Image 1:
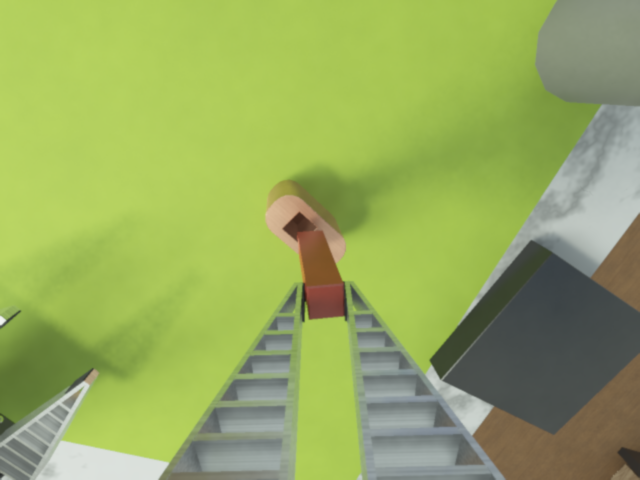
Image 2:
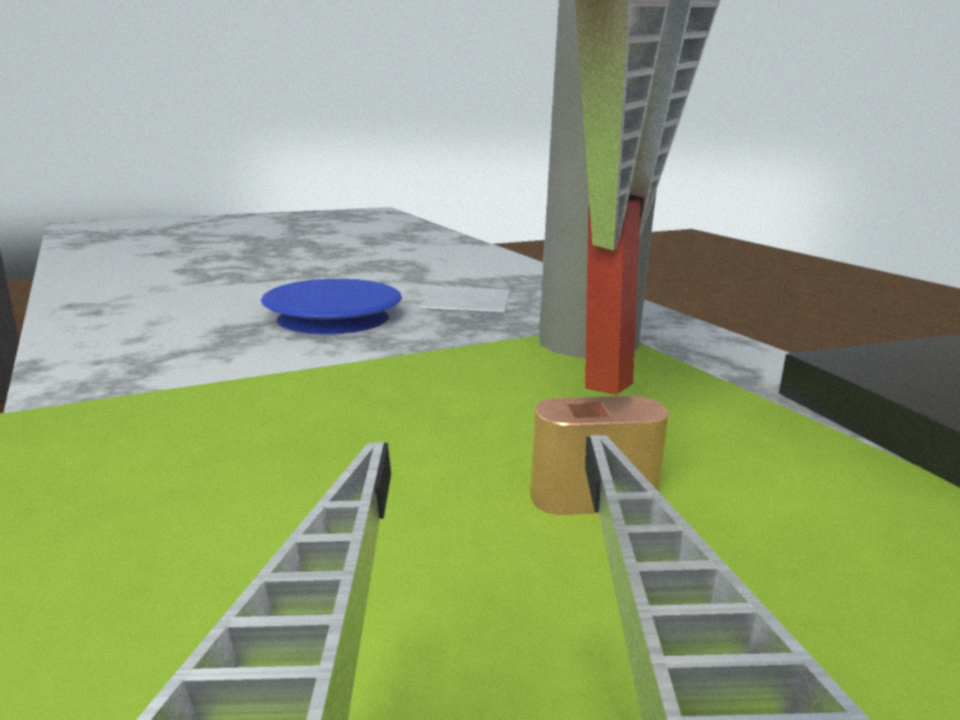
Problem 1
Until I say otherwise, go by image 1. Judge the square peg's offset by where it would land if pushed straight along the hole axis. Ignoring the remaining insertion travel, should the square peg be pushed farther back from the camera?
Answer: No.
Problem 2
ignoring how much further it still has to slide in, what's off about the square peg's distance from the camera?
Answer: it's too far
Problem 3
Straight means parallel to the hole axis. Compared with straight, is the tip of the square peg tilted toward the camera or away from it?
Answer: The tip is tilted 4° away from the camera.
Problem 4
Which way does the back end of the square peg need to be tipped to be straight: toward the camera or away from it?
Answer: The back end needs to be tipped away from the camera.
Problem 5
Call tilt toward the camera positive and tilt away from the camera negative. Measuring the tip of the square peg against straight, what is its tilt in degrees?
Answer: -4°
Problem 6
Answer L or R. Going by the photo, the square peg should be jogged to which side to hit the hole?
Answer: L
